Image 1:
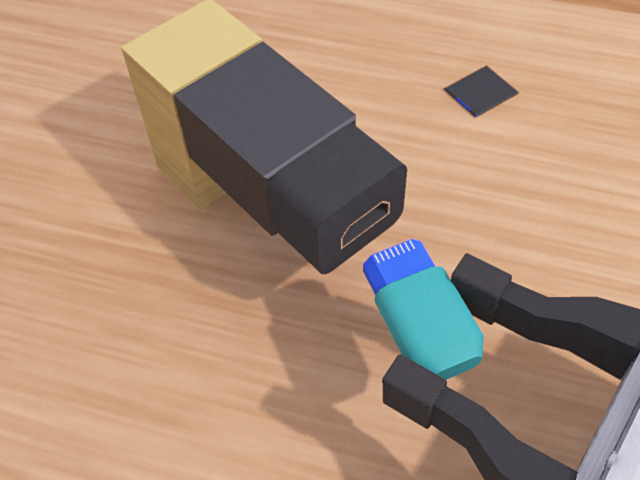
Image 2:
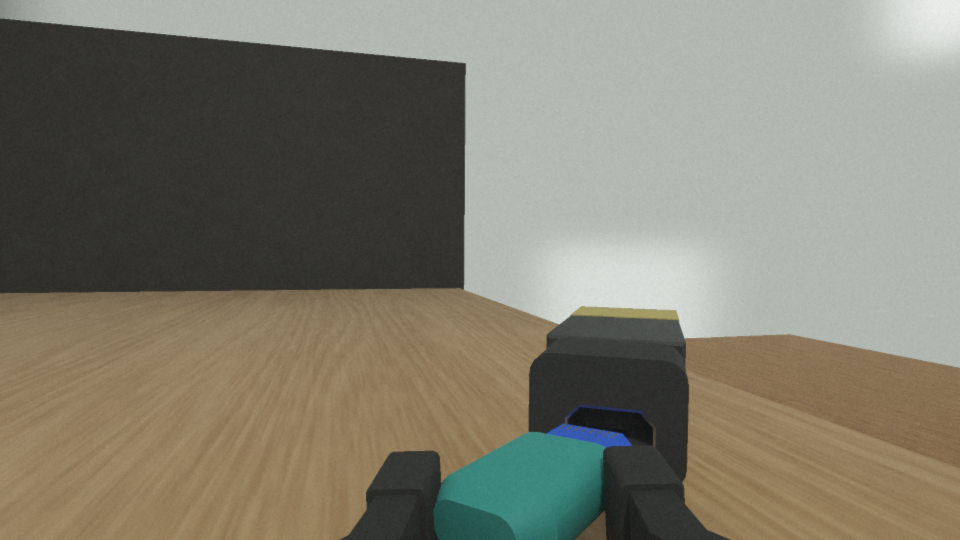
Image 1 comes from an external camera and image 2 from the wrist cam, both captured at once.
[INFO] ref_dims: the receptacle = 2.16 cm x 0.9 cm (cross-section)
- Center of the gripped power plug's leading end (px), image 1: (391, 253)
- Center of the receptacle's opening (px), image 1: (365, 222)
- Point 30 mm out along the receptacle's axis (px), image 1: (428, 277)
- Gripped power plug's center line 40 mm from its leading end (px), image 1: (447, 353)
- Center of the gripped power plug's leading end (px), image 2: (593, 446)
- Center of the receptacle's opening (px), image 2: (609, 427)
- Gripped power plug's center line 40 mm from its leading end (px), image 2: (493, 518)
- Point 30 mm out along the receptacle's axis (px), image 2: (597, 473)
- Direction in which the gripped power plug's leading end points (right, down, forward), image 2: [0.60, -0.05, 0.80]
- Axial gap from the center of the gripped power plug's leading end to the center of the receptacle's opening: 15.3 mm
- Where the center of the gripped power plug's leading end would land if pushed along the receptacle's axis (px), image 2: (599, 425)
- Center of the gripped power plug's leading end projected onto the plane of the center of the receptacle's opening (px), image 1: (360, 226)
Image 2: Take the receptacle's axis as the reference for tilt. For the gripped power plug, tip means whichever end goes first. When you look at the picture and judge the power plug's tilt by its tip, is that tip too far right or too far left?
The tip is too far right.
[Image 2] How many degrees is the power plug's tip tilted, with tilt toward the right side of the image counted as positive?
17.9°
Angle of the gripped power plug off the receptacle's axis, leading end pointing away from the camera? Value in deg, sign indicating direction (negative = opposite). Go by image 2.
-5.9
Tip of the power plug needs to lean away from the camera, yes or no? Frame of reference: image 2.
Yes
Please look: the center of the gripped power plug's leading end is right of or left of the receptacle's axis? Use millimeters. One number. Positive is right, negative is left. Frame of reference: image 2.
-2.4
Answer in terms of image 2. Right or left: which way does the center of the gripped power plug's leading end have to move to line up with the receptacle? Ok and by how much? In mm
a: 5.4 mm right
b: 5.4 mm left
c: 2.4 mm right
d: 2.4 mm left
c
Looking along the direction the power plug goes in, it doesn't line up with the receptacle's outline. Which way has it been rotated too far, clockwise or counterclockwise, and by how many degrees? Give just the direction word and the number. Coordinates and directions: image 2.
counterclockwise 3.3
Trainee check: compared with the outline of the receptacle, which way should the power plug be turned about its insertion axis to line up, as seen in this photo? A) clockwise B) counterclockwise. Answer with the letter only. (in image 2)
A
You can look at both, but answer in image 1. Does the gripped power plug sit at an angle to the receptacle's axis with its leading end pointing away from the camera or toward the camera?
Away
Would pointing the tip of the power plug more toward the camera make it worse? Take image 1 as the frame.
No
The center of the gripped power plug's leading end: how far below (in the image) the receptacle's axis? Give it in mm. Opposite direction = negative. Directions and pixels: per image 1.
2.2
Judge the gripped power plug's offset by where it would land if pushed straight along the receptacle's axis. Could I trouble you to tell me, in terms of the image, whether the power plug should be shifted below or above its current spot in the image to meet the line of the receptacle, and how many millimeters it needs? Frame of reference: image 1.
Above, 2.2 mm
